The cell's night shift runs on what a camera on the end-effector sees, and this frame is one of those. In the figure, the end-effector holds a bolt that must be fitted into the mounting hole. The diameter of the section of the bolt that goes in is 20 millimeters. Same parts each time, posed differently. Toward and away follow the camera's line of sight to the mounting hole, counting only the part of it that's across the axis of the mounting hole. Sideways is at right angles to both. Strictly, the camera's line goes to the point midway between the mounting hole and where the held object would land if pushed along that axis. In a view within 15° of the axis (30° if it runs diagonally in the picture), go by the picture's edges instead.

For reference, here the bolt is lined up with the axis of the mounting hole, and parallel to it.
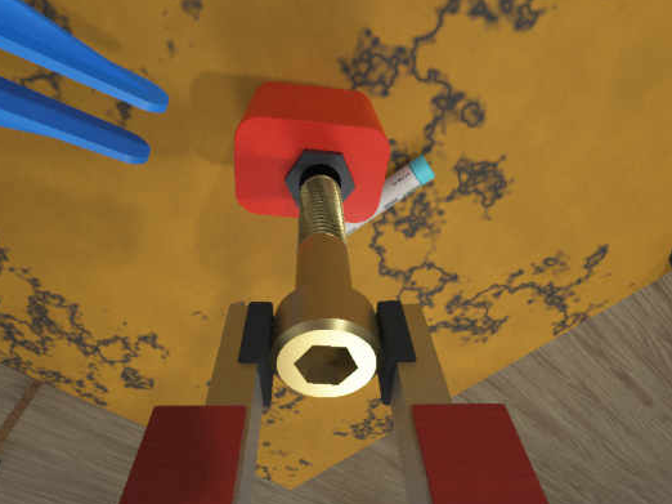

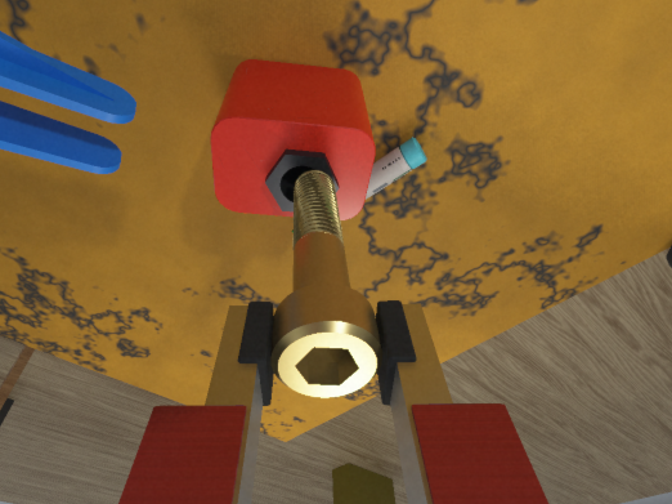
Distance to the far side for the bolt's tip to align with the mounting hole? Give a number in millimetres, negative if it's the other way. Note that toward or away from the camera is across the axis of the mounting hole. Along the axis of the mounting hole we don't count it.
0.5
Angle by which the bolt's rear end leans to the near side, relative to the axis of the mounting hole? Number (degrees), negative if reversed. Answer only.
6.7

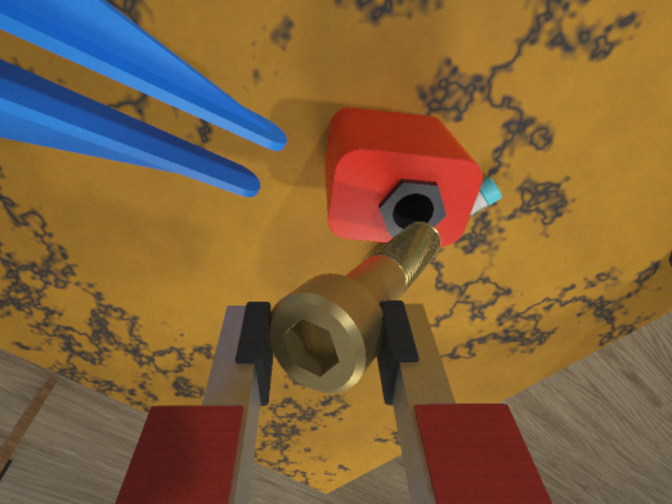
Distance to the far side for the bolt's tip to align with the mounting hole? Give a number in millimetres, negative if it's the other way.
-2.6
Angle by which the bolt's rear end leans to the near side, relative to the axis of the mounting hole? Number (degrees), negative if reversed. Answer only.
25.6

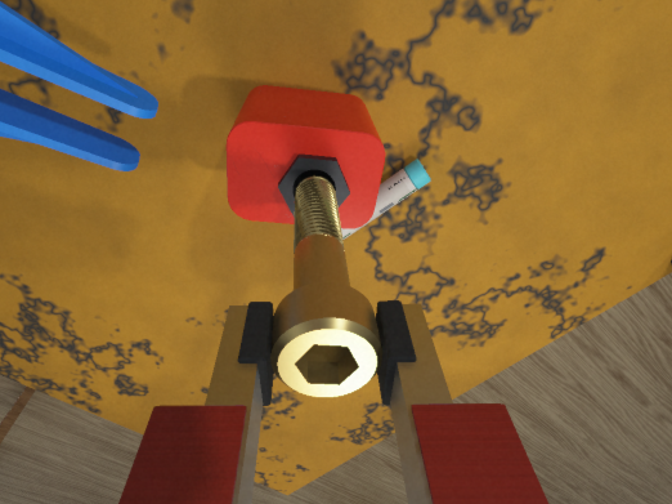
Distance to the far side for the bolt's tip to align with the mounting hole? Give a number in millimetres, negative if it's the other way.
0.2
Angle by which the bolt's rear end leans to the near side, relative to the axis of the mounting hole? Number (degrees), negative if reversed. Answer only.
0.2

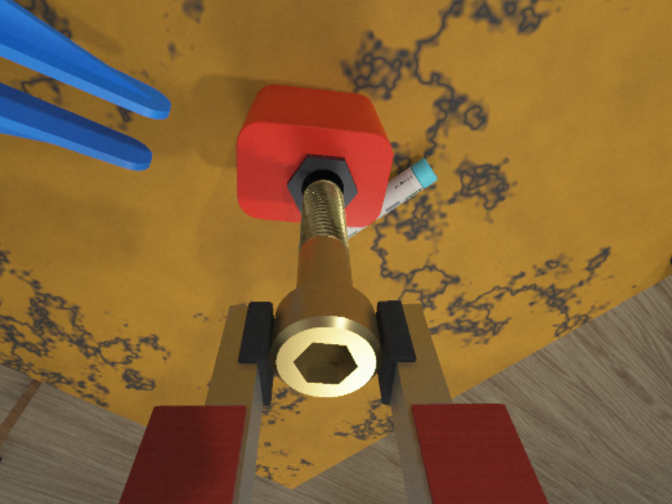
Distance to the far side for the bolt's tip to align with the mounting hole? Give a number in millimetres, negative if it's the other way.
-0.7
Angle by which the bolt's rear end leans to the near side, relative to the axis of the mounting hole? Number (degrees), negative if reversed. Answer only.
2.0

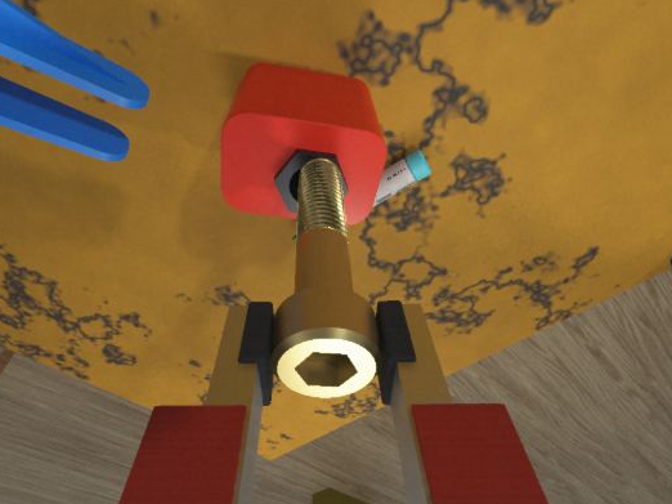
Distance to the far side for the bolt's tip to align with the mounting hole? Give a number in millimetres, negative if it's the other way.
5.3
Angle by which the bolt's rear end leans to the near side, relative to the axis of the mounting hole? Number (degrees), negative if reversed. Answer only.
-0.2

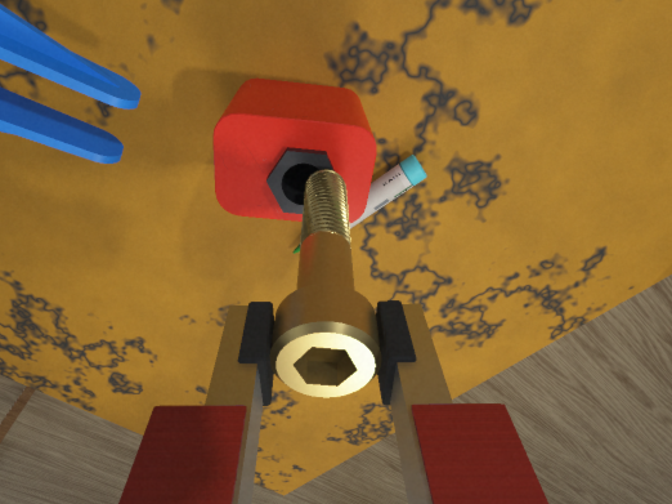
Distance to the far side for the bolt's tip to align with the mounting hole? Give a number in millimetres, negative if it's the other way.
-0.7
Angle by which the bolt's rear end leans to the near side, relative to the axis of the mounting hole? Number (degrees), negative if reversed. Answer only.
-1.9

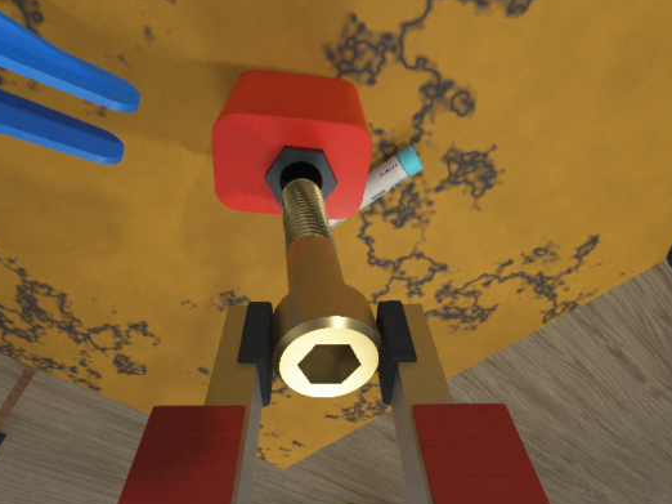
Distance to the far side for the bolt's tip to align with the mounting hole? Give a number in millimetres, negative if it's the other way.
-3.9
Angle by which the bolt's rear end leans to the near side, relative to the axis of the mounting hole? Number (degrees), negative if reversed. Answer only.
4.8
